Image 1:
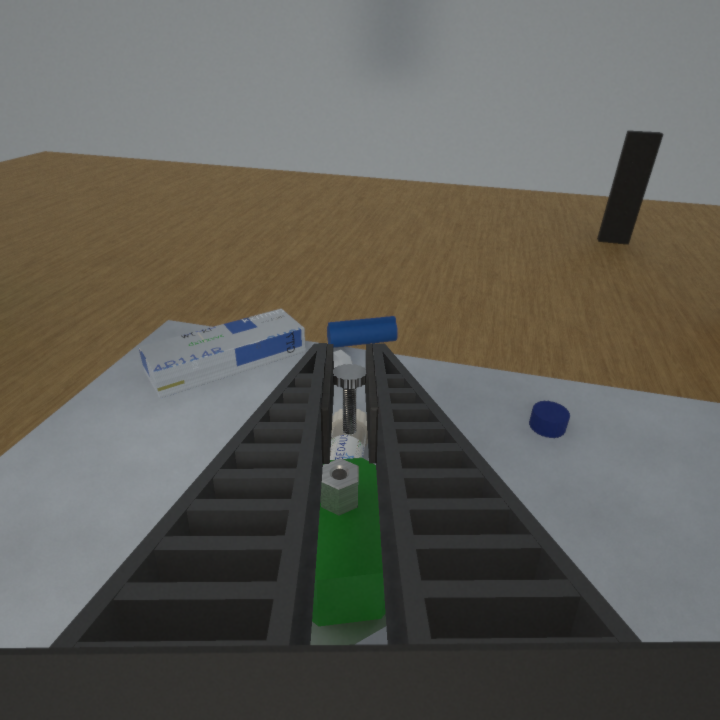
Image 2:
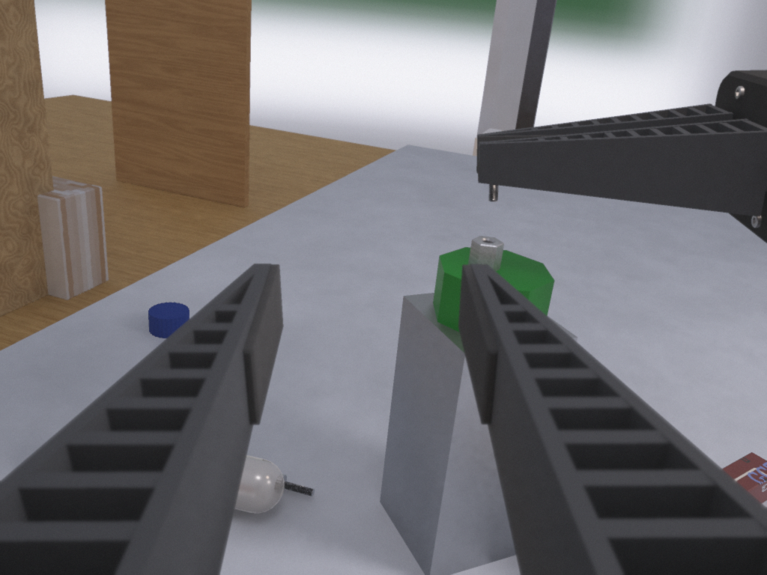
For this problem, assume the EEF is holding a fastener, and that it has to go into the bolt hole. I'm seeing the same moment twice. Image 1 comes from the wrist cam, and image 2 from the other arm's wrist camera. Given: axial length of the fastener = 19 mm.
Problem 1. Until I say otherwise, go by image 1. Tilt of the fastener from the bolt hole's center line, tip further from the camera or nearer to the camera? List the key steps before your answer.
If it were straight, the fastener would be seen about 49° from end-on
It's seen about 56° from end-on
Its tail end leans 56 - 49 = 7° further from the camera, so its tip points nearer to the camera
Answer: Nearer

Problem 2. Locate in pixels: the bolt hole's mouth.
(339, 472)

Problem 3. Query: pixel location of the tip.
(349, 431)

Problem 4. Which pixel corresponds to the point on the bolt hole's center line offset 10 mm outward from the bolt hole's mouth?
(339, 447)

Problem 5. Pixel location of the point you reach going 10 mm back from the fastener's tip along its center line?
(349, 400)

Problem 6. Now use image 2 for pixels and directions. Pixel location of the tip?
(493, 200)

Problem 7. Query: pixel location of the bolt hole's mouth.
(488, 240)

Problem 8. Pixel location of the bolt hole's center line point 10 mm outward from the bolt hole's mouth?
(492, 217)

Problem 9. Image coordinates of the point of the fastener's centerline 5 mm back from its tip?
(493, 188)

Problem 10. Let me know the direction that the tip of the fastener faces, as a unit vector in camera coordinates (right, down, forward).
[0.03, 0.92, 0.39]

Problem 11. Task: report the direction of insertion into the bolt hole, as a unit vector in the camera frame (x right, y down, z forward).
[-0.09, 0.91, 0.40]

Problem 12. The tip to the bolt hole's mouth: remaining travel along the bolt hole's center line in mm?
16.0 mm

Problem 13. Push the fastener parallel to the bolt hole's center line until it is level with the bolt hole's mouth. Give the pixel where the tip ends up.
(487, 238)

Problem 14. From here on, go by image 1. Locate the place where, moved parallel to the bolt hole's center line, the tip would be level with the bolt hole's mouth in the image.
(349, 471)

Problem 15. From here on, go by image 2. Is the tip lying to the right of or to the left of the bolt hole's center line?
Left

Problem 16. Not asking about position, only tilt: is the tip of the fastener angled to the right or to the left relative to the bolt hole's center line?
Right

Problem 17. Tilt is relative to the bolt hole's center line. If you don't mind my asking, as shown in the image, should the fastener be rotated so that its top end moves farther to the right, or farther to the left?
Its top end should move 7° farther to the right.
